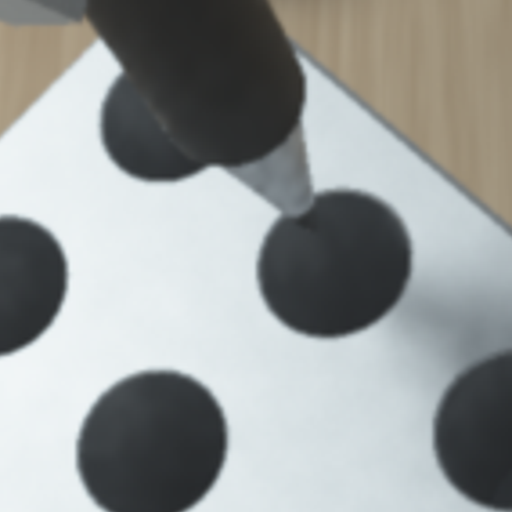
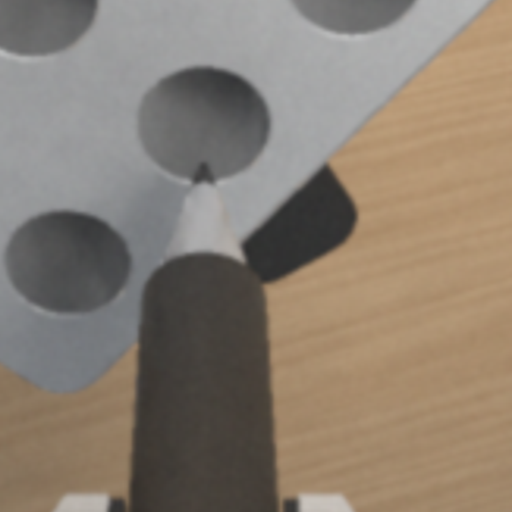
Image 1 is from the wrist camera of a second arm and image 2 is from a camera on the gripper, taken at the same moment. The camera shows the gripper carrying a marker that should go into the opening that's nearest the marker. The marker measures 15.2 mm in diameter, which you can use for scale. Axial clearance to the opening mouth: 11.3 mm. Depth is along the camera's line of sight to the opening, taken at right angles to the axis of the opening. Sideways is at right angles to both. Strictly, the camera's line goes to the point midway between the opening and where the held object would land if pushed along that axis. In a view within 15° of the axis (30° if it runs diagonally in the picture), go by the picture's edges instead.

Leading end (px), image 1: (311, 226)
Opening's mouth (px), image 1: (333, 262)
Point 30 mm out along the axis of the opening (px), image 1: (270, 157)
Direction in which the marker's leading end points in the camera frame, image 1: [0.27, 0.29, 0.92]
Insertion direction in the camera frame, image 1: [0.27, 0.29, 0.92]
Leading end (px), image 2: (203, 166)
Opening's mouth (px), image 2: (203, 127)
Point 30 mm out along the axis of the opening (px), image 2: (203, 240)
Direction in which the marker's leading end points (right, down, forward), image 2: [0.00, -0.50, 0.87]
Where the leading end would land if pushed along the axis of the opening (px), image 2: (203, 127)
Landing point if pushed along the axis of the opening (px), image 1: (333, 262)
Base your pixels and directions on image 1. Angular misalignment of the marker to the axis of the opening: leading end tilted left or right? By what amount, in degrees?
0°
